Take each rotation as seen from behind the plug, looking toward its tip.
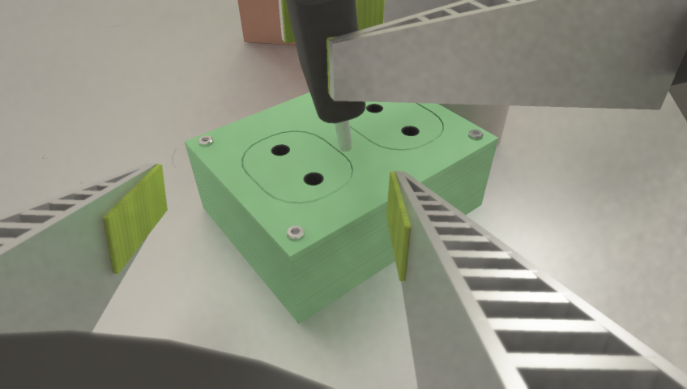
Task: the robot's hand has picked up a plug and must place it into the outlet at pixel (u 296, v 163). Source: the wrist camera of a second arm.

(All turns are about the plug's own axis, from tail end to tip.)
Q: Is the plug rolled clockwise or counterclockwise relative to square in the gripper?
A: clockwise
